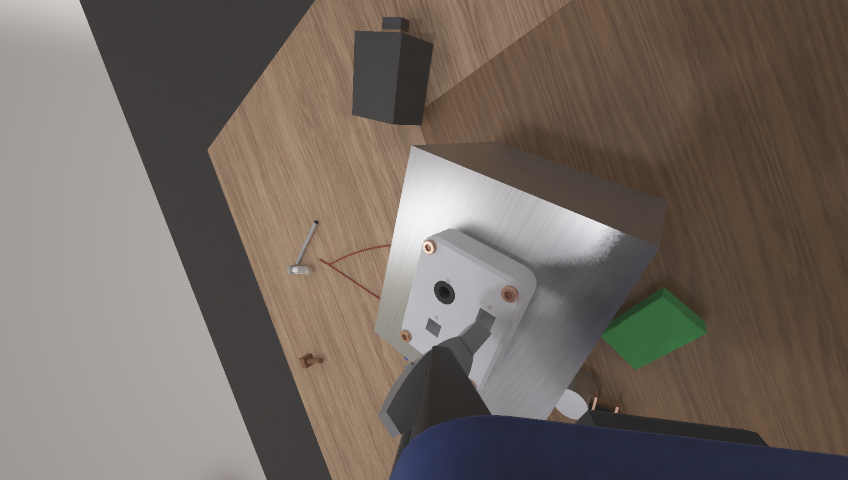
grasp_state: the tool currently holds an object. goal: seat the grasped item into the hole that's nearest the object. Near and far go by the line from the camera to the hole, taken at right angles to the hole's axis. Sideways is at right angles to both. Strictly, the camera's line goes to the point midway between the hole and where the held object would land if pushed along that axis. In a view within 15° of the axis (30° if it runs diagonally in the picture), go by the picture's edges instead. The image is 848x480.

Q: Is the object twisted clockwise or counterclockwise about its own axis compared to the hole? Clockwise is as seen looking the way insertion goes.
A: clockwise

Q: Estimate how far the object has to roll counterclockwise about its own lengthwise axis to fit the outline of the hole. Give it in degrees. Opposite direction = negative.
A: 26

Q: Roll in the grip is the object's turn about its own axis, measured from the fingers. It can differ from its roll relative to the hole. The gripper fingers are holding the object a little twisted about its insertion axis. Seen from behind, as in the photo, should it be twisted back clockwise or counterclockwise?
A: Counterclockwise

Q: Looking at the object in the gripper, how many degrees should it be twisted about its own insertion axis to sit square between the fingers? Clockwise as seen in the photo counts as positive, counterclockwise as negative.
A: -22°

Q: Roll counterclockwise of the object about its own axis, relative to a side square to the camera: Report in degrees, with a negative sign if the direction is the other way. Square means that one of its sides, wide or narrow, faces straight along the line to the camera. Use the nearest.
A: -11

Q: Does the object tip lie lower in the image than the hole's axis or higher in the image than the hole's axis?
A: lower

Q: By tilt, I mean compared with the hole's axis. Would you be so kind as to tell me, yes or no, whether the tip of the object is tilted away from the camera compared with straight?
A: Yes
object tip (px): (479, 329)
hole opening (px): (485, 319)
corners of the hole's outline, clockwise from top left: (480, 307), (495, 317), (490, 331), (474, 320)
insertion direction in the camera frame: [0.60, -0.25, 0.76]
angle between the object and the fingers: 40°
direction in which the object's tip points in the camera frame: [0.56, -0.23, 0.79]
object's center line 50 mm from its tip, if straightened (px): (397, 410)
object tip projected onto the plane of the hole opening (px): (488, 321)
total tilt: 4°
